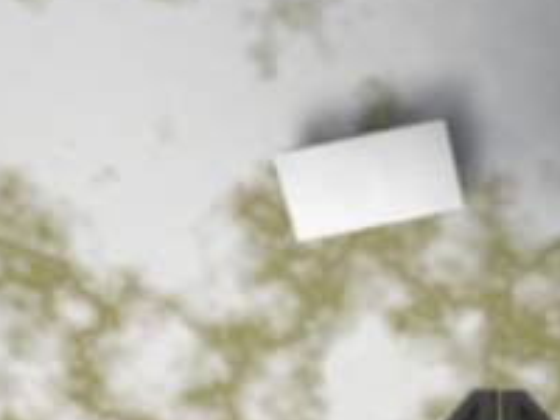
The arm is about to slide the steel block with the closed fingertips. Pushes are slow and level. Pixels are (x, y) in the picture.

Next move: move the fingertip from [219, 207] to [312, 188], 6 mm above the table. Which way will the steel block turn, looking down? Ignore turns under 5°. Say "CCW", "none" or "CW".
none
